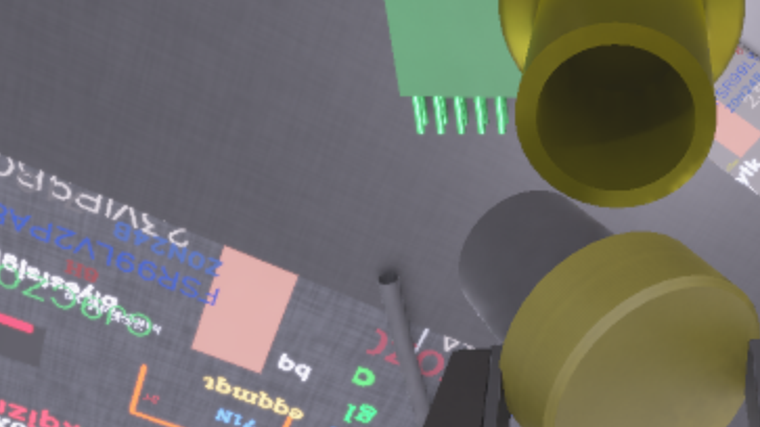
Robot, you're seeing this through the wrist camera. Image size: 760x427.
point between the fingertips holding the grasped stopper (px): (627, 365)
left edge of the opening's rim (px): (536, 110)
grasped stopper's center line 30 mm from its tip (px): (627, 359)
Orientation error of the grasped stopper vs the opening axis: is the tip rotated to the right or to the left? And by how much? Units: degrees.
left, 32.2°
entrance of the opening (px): (615, 121)
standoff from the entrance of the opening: 12.9 mm
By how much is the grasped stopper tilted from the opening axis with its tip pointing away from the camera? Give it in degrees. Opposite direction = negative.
7.0
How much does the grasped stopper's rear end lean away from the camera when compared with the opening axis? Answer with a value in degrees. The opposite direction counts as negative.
-7.0
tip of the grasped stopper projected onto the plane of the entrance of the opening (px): (532, 212)
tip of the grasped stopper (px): (525, 256)
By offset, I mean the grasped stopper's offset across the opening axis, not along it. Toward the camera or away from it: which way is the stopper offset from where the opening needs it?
Away
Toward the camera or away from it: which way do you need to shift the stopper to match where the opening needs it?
Toward
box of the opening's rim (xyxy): [536, 45, 695, 190]
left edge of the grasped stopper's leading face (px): (458, 267)
